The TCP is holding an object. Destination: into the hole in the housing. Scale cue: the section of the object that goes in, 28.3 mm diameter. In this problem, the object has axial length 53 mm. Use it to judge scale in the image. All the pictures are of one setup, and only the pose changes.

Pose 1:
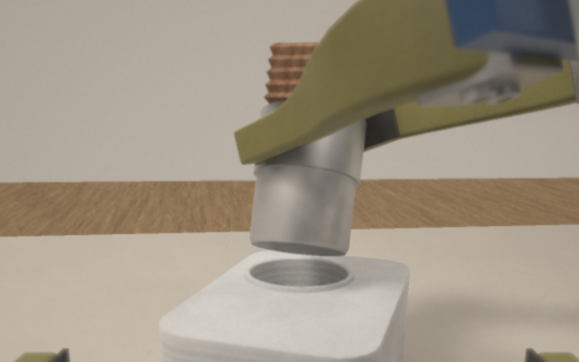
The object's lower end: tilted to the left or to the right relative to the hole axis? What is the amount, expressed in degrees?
5° left

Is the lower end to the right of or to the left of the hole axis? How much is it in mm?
0.3 mm left

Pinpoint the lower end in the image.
(298, 249)

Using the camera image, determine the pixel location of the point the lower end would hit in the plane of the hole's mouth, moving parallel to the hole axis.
(297, 278)

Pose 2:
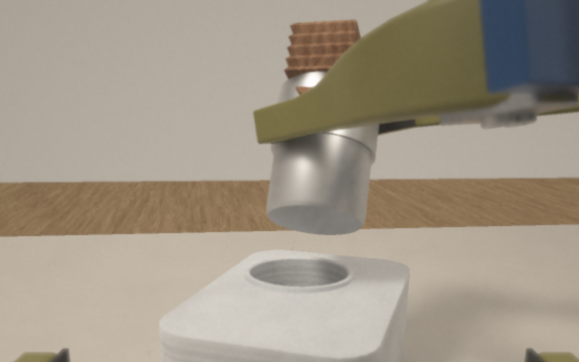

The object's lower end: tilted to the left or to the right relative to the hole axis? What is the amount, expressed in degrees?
5° left

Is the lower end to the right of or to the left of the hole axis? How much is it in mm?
4.3 mm right

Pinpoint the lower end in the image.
(314, 221)

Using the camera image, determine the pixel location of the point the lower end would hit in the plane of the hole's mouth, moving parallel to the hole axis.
(313, 275)

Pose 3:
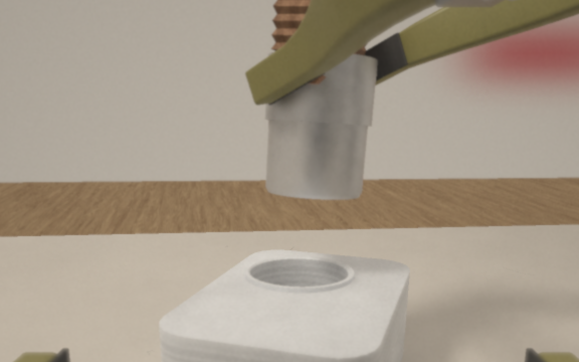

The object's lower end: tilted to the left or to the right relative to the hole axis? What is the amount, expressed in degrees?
2° left

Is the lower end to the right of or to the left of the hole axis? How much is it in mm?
3.7 mm right

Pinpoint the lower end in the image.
(313, 193)

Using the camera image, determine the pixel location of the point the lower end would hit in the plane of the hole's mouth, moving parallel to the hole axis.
(311, 266)

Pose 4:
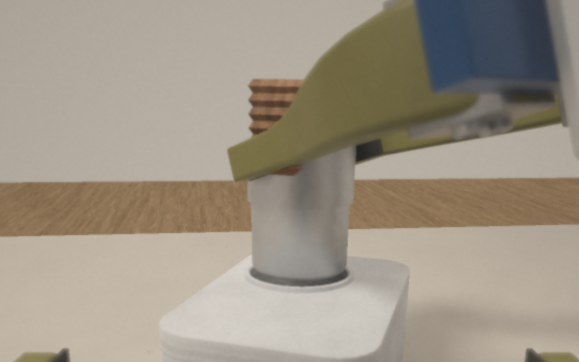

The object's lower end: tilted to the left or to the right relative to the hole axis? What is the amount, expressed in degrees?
0°

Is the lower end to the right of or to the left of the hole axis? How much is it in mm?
0.0 mm

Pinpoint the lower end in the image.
(299, 266)

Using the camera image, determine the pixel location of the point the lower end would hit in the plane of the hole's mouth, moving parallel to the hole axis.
(299, 270)

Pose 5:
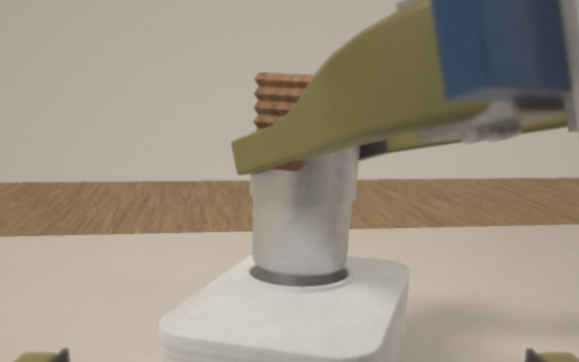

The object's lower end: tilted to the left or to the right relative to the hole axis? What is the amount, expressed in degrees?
2° left

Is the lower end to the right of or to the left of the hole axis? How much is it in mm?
0.0 mm

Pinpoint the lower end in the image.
(299, 261)

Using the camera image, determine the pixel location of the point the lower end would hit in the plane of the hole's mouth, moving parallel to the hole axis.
(299, 270)

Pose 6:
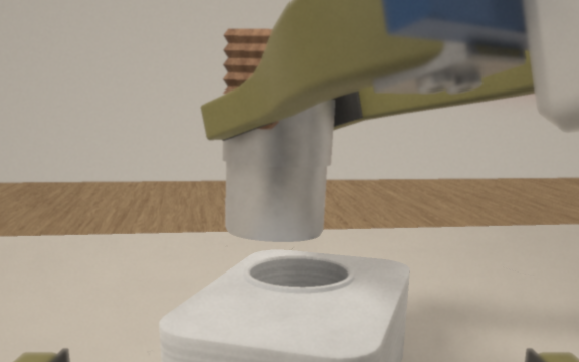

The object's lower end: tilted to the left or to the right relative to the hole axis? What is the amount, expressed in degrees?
2° left

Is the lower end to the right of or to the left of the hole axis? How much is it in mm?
7.5 mm left

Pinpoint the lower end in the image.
(274, 232)

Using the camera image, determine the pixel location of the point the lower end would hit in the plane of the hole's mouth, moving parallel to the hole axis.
(274, 271)

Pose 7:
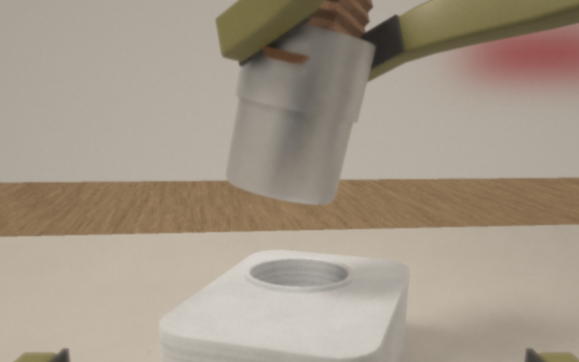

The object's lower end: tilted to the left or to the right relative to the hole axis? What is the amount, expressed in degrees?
11° left

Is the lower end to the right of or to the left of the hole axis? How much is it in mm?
5.7 mm left

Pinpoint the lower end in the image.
(279, 189)

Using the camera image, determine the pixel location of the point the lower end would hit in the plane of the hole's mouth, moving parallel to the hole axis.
(278, 291)

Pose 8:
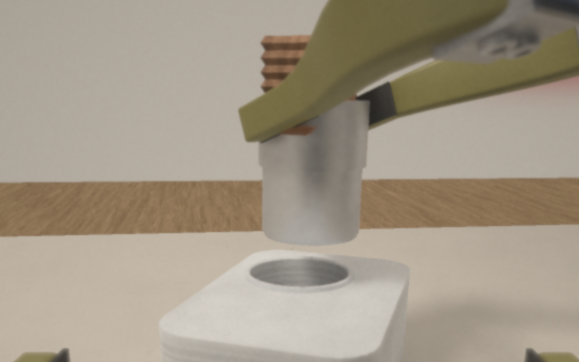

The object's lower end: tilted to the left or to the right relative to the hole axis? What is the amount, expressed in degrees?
0°

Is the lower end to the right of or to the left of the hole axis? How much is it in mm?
3.1 mm right

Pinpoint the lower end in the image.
(310, 234)

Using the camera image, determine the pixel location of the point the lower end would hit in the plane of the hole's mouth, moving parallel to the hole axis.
(309, 270)
